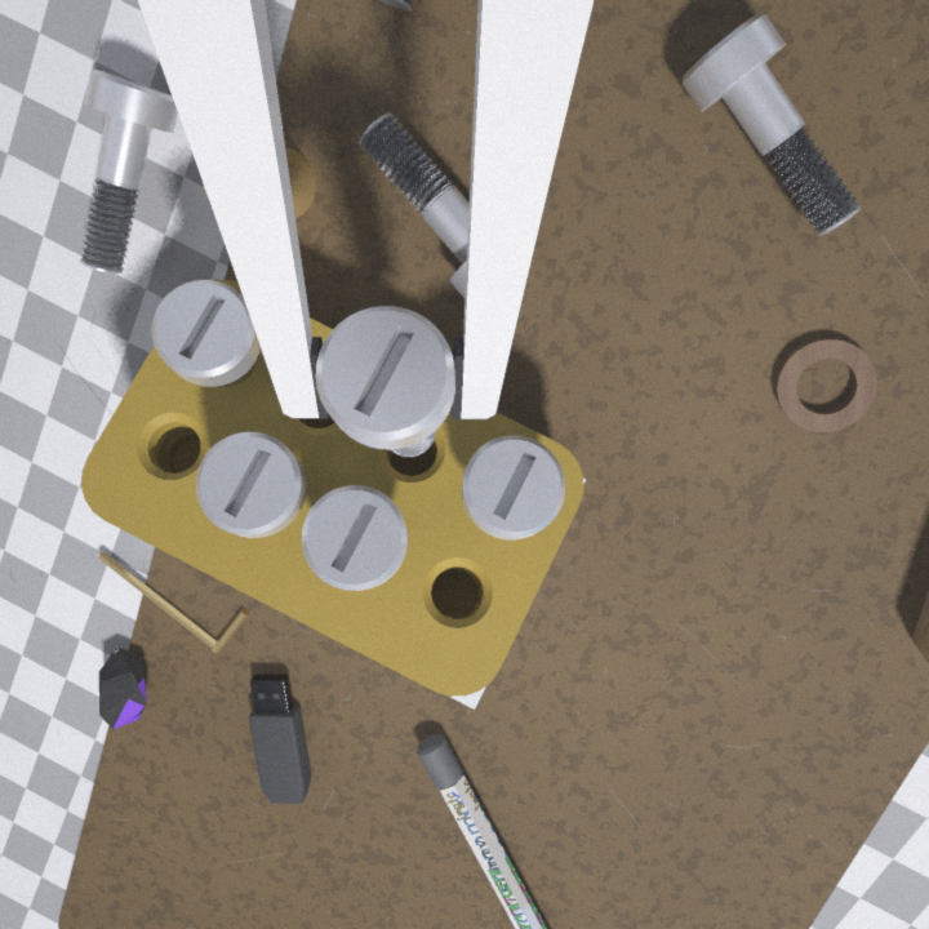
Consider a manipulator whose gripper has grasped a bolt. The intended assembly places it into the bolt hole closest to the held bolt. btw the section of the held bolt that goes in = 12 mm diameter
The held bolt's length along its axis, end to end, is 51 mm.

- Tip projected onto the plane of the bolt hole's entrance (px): (410, 447)
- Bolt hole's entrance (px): (411, 449)
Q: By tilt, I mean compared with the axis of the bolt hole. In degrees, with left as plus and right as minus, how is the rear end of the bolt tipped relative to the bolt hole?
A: +3°
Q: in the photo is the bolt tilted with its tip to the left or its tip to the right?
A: right
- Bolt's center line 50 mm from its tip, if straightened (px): (402, 371)
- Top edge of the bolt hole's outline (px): (411, 423)
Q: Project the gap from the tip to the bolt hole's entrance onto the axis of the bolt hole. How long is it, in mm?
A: Unclear from nearly end-on: probably 8 to 30 mm. A look from the side would settle it.
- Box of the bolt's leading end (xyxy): [383, 406, 434, 456]
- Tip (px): (409, 431)
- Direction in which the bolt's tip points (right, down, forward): [0.01, 0.16, 0.99]
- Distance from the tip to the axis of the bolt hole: 0.4 mm
